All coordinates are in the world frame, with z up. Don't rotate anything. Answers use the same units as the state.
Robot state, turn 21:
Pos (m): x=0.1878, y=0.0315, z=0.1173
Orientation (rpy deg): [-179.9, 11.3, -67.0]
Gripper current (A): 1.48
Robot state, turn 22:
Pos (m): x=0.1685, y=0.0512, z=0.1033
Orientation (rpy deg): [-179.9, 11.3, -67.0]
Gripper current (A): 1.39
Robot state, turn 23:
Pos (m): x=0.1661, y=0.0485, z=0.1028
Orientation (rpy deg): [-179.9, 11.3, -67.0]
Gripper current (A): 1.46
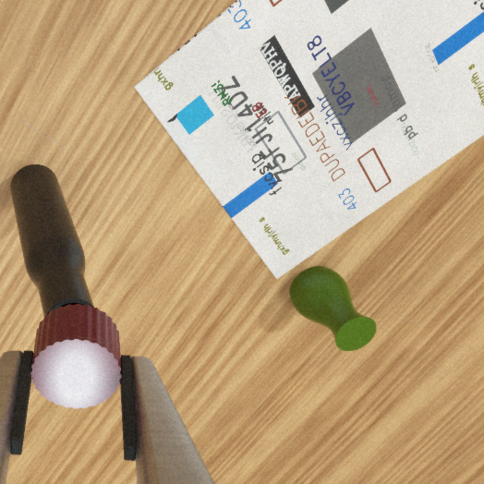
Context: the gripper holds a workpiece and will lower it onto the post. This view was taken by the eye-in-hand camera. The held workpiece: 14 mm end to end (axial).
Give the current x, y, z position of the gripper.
x=0.1661, y=0.0485, z=0.1028
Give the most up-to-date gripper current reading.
1.46 A
